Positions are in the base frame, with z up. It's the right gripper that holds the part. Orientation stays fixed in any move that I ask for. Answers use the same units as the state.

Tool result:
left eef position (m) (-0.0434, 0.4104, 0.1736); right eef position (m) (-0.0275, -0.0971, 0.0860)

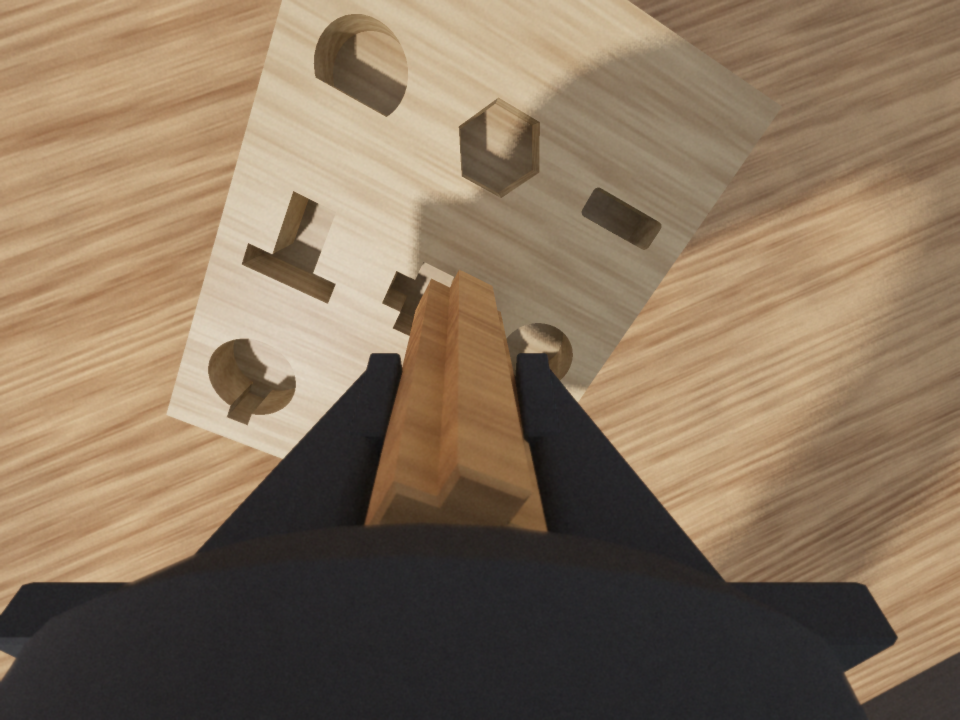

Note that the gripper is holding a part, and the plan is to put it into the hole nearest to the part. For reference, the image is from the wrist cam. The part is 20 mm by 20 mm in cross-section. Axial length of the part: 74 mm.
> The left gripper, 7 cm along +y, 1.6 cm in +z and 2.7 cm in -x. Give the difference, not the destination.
(-0.0270, 0.0700, 0.0160)
